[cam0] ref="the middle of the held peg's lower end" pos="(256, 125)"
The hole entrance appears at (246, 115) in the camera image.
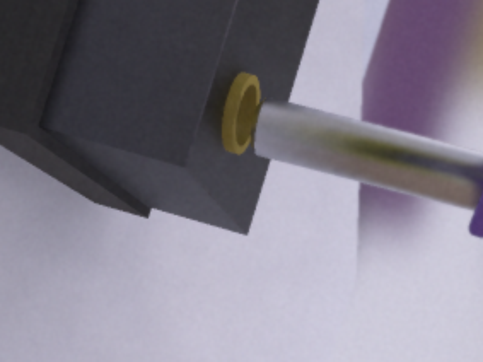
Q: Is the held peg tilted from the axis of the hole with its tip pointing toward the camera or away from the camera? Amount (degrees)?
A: toward, 3°
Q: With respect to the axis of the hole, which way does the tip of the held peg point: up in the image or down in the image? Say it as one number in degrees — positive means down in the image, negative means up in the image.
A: 1
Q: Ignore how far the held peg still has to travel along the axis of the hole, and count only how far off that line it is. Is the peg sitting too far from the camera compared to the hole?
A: No
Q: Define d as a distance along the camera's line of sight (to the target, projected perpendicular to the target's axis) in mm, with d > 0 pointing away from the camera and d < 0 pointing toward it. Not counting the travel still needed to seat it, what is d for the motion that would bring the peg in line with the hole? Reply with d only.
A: 4.1
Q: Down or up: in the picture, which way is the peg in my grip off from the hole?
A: down
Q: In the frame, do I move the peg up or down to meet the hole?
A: up
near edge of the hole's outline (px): (237, 113)
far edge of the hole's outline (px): (254, 118)
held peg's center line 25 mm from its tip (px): (363, 152)
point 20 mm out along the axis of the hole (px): (329, 138)
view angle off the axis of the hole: 73°
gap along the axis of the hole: 3.9 mm
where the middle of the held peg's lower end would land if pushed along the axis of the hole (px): (240, 120)
